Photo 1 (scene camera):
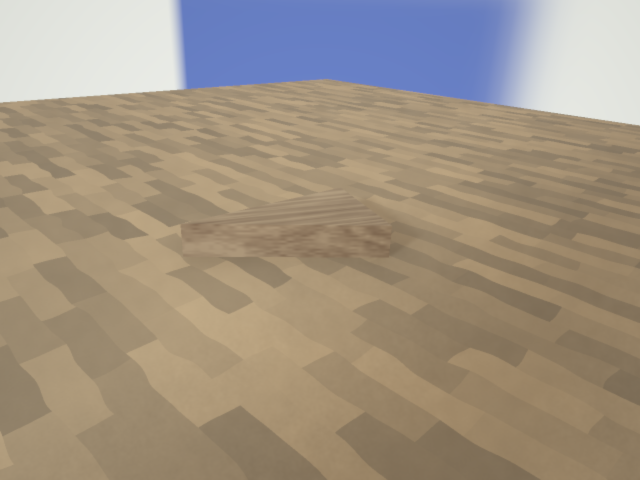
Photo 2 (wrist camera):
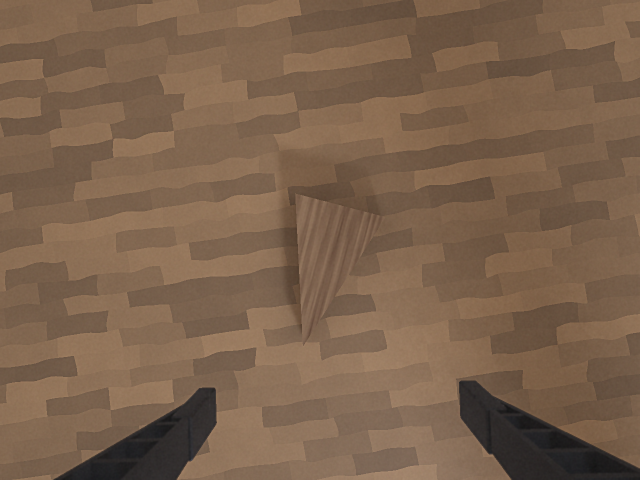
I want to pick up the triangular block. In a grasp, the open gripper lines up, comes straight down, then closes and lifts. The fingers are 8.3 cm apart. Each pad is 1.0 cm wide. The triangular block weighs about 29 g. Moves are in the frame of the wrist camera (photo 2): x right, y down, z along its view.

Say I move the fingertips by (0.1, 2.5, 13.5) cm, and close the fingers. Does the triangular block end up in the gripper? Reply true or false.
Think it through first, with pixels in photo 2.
Open fingertips: (268, 362) and (391, 358)
Their height above the table: 0.5 cm
Way in: clear.
Between the pads: nothing. They close 0.7 cm to the side of it.
Answer: false
